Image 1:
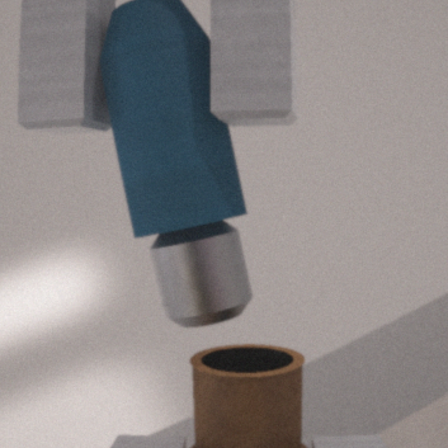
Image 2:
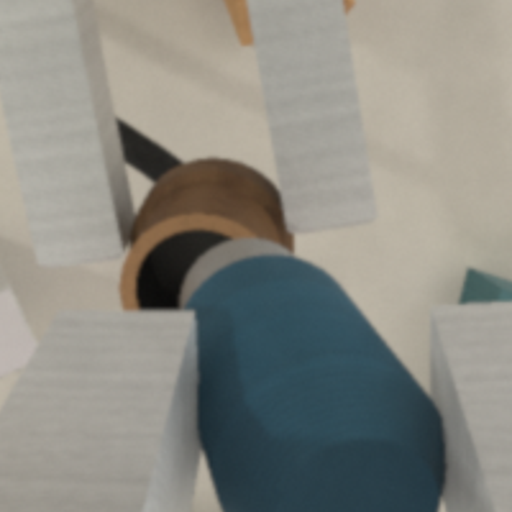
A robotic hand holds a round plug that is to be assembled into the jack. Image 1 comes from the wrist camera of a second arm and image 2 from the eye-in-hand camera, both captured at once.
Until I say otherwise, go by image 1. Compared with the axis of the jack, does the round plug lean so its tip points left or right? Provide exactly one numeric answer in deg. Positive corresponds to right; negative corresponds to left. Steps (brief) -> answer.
Tip at [211, 318]
30 mm back along its center line: [168, 119]
If it were straight, that would be at [208, 113]
The difference has a component of 40.6 px left
At about 6.86 px/mm, that's 40.6 / 6.86 = 5.9 mm
Its back end leans asin(5.9 / 30) = 11° that way, so its tip points right
Answer: 11
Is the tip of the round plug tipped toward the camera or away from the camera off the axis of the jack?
Toward
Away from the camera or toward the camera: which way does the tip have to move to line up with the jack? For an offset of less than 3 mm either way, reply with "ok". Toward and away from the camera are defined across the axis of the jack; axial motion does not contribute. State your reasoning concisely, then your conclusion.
Image 1: tip at [211, 318], jack at [247, 359]
Image 2: tip at [244, 295], jack at [200, 291]
Let g be the gap along the axis, d the offset away from image 1's camera, and s the offset to the right in image 1
s ≈ -5.2 mm
In image 1 it looks 6.0 mm out along the axis: 0.96 g + 0.28 d + 0.01 s = 6.0
In image 2 it looks -0.7 mm out along the axis: 0.33 g + 0.85 d + 0.42 s = -0.7
Solving: g = 6.5 mm, d = -0.8 mm
Answer: ok
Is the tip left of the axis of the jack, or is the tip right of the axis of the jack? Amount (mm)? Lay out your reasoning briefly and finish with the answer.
Tip at [211, 318], jack at [247, 359]
Gap along the axis ≈ 6.6 mm
Pushed straight in, it lands at [212, 361]
Its miss has a component of 35.0 px left
Scale that way ≈ 6.66 px/mm
Offset = 35.0 / 6.66 = 5.3 mm
Answer: 5.3 mm left
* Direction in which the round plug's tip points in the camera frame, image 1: [0.21, 0.98, 0.05]
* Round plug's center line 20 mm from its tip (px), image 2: [280, 366]
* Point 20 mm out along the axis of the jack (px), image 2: [182, 359]
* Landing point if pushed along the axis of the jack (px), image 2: [246, 275]
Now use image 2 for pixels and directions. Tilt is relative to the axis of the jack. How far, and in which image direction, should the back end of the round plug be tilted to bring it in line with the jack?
11° to the left
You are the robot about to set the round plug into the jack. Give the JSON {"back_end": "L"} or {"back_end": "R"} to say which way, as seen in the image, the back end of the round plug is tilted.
{"back_end": "R"}
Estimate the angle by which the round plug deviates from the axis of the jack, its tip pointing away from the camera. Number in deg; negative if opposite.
3
